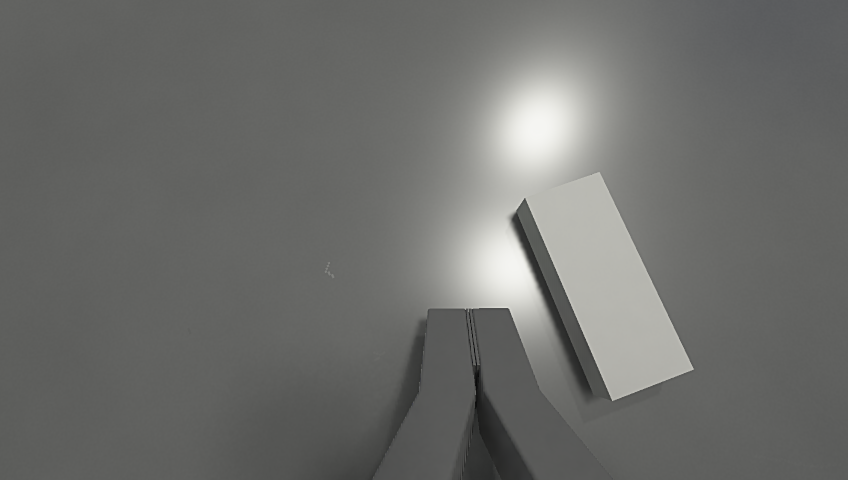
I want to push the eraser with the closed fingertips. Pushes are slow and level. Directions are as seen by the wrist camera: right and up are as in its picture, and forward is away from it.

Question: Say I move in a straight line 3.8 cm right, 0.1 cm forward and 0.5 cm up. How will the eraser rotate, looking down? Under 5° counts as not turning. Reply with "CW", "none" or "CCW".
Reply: CCW
